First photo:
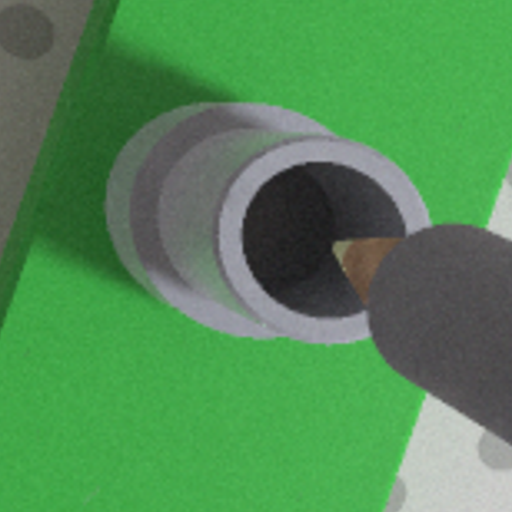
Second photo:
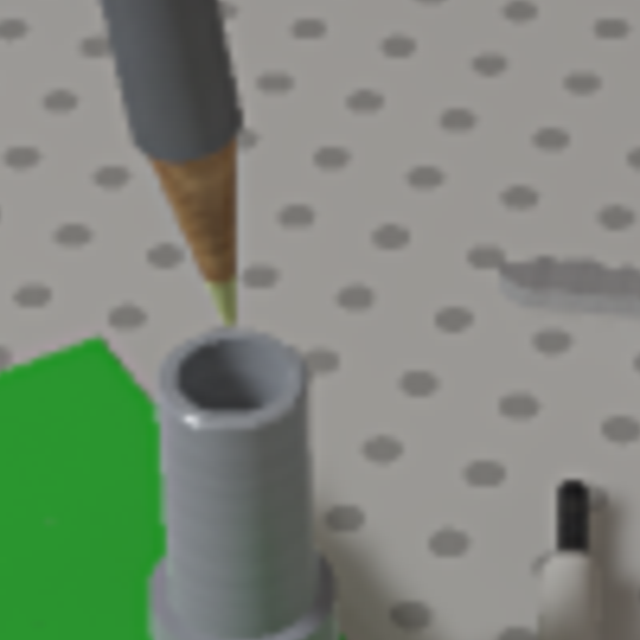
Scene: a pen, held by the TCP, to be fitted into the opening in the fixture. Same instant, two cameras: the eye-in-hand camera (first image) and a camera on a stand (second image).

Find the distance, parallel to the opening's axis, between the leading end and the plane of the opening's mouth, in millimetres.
6 mm
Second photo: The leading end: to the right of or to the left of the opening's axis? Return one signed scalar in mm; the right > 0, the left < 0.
0
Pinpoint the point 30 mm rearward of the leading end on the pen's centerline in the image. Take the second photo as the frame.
(175, 73)
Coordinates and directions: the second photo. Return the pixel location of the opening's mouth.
(232, 376)
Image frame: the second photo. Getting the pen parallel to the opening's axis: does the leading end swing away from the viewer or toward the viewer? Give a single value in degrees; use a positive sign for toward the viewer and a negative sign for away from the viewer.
0
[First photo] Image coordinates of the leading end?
(340, 248)
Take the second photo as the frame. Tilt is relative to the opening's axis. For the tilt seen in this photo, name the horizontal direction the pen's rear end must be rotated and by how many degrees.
Right, 7°
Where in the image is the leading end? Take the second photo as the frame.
(230, 322)
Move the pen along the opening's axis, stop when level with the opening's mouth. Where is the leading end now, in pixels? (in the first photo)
(322, 243)
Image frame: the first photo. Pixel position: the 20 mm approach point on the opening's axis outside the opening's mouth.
(386, 257)
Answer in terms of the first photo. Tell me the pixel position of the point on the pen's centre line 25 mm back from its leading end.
(461, 311)
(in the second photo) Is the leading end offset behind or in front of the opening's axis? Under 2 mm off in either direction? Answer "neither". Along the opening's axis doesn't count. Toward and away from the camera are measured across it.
neither
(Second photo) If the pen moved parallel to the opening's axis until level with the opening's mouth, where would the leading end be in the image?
(232, 374)
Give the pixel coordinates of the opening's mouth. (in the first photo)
(326, 240)
